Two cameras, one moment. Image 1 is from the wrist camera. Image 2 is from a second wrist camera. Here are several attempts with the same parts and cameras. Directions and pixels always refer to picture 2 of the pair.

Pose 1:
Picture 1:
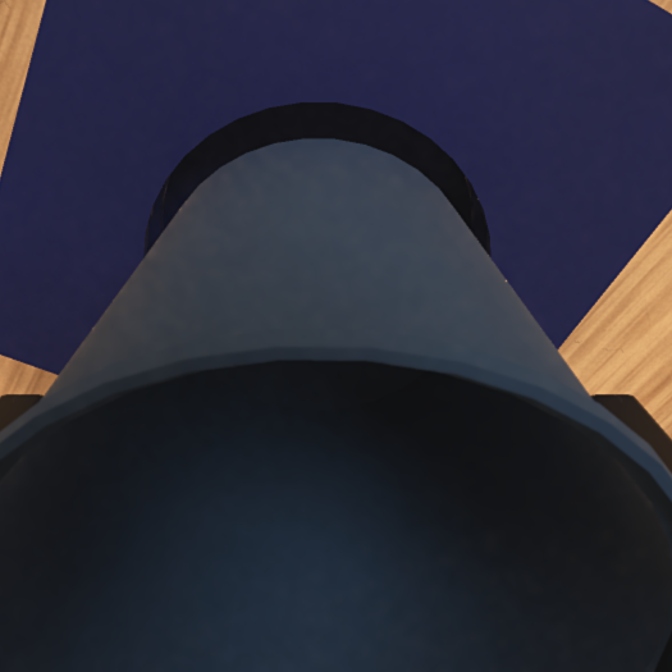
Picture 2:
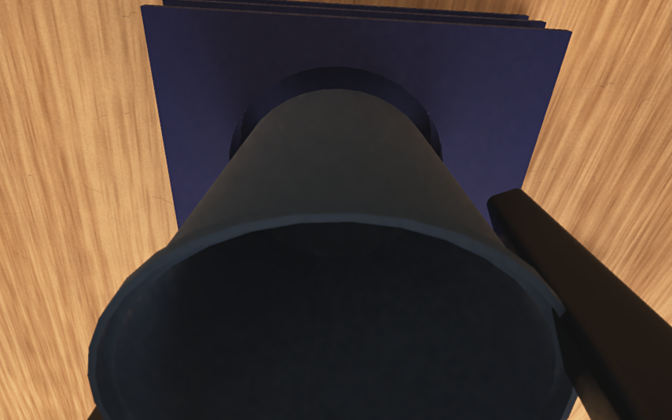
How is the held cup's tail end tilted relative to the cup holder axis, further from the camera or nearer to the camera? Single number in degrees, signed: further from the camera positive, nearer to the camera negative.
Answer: 0
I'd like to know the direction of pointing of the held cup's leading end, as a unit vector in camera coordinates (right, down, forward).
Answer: [0.00, -0.50, 0.87]

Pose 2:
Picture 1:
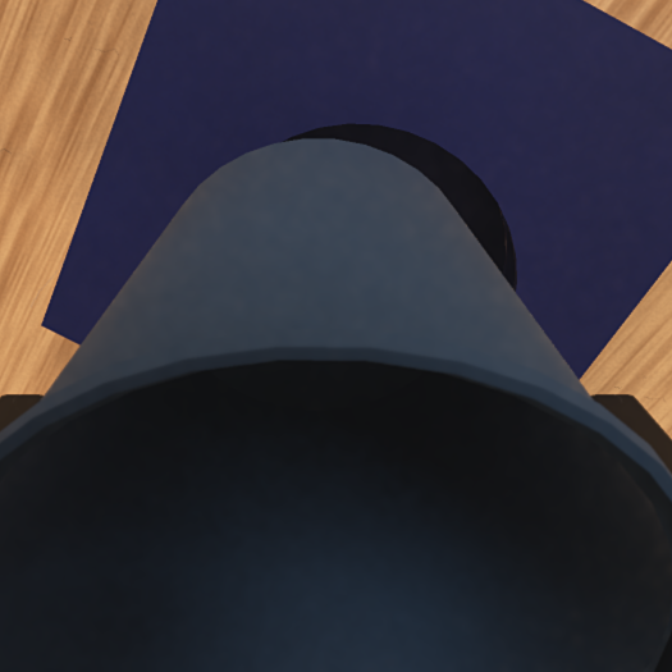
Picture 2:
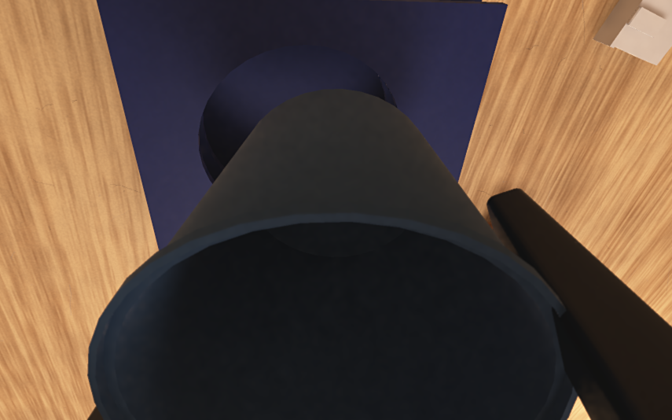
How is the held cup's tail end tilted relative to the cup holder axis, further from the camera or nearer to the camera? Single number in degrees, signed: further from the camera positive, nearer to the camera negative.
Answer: -7
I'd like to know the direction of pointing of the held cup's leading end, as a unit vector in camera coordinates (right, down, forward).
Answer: [0.00, -0.50, 0.87]

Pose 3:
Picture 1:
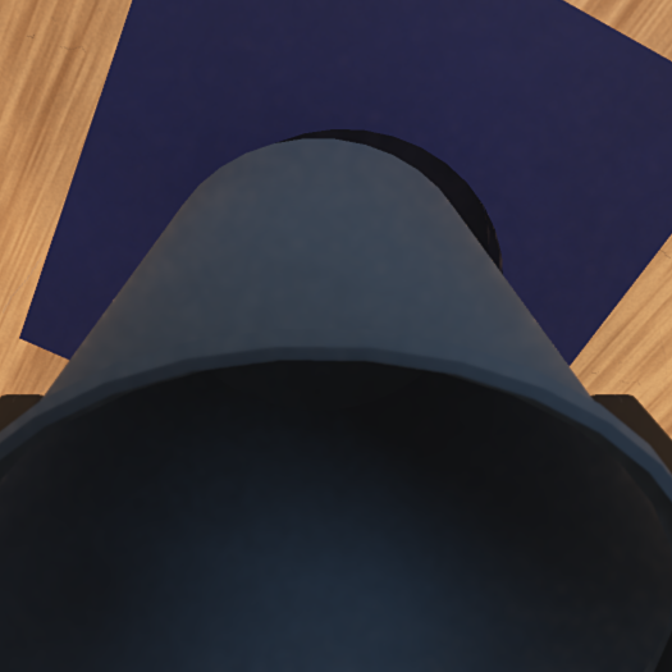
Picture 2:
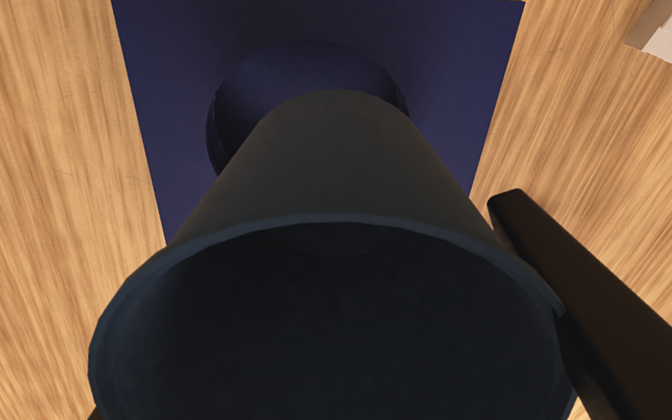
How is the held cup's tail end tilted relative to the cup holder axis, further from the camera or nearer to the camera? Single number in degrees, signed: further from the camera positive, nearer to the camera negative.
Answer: -4
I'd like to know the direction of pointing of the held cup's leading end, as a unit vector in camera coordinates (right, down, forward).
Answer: [0.00, -0.50, 0.87]

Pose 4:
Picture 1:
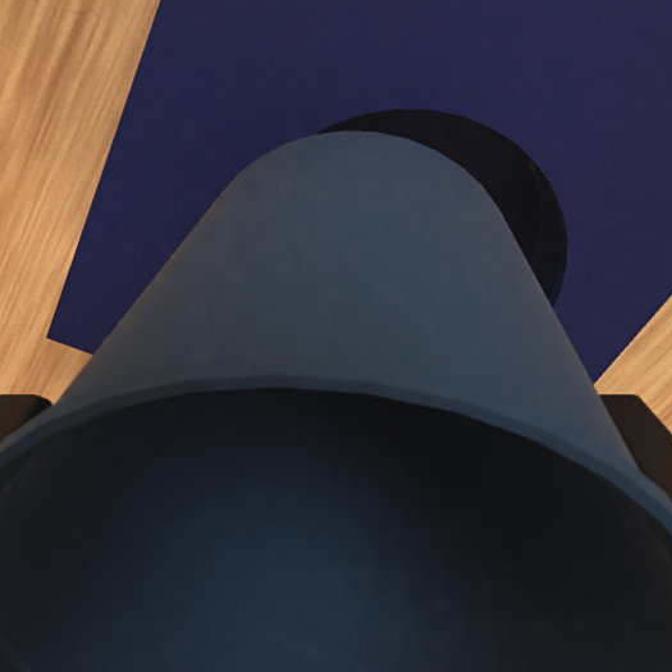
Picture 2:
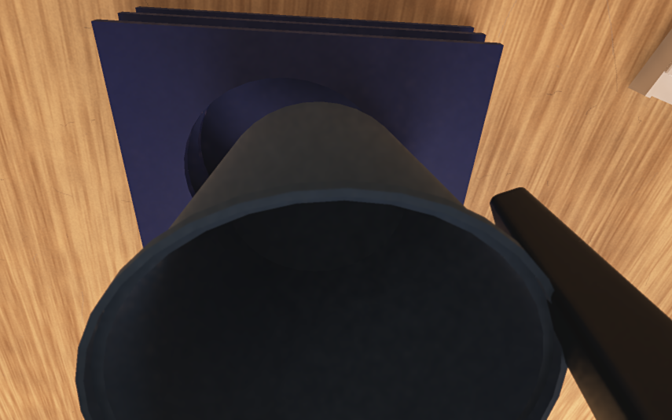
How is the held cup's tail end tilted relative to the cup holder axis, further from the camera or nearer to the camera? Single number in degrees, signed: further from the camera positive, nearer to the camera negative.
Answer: -5
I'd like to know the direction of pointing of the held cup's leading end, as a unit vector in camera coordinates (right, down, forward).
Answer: [-0.07, -0.43, 0.90]

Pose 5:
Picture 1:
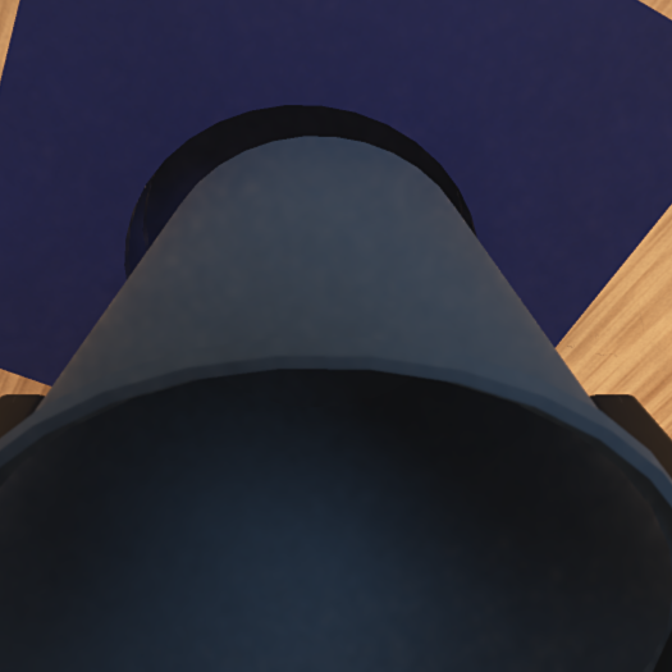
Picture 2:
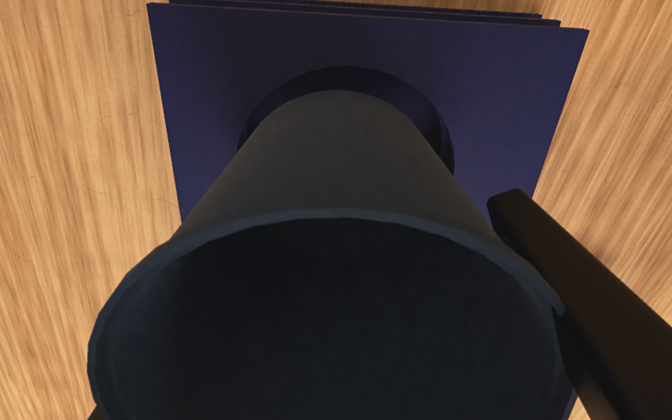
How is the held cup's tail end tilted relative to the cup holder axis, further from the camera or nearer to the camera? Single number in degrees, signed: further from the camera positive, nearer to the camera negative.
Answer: 0
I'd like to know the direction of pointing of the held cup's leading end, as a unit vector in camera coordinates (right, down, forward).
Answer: [0.01, -0.49, 0.87]
